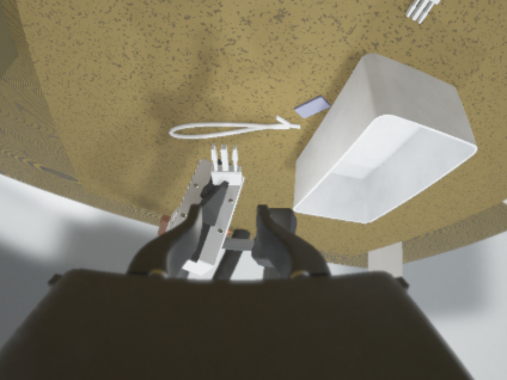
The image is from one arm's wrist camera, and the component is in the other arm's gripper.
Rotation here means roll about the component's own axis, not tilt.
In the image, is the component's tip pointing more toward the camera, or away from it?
Toward

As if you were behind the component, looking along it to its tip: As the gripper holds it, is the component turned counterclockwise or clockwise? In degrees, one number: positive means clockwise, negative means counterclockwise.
+13

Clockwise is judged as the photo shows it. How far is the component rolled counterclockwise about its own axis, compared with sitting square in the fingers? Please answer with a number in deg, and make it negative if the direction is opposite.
+13

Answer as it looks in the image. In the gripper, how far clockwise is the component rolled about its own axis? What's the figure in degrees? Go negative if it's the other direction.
-13

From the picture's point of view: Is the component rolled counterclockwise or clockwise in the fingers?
Counterclockwise
